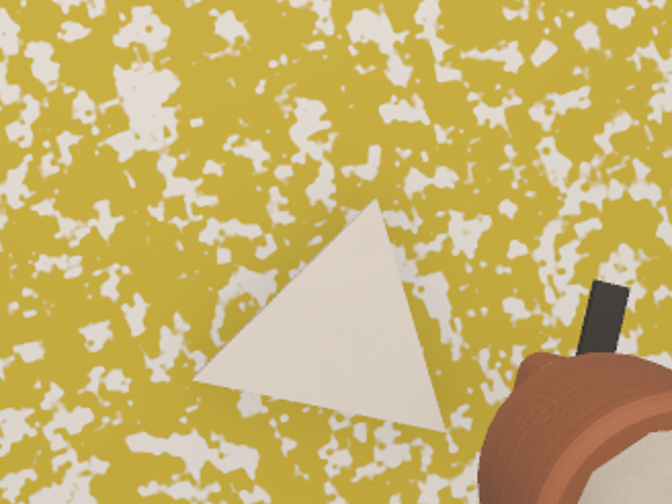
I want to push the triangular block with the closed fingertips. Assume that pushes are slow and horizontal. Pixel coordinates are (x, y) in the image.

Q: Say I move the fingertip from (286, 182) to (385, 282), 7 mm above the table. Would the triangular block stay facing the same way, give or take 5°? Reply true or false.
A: false
